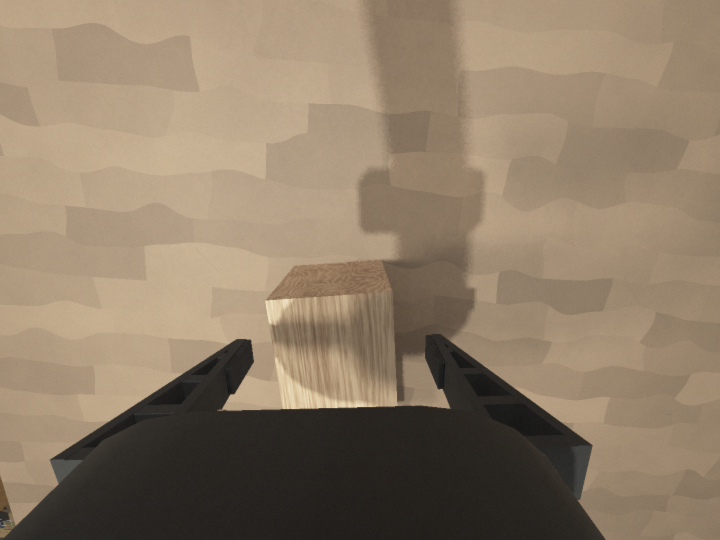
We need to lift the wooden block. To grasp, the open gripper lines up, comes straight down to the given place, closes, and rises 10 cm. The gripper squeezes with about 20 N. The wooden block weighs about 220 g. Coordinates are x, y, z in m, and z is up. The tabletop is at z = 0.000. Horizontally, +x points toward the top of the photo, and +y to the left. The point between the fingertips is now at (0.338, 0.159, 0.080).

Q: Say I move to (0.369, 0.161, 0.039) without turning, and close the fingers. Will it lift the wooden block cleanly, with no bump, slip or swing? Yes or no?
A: No
